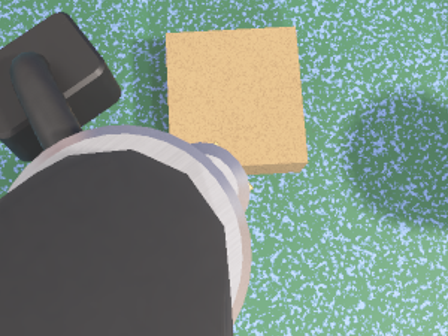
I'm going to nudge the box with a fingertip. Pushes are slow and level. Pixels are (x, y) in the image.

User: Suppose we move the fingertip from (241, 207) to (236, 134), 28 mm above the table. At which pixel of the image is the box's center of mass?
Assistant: (233, 103)

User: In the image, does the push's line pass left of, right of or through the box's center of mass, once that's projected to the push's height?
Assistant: Through it

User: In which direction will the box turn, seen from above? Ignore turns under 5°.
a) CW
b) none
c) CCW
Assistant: b
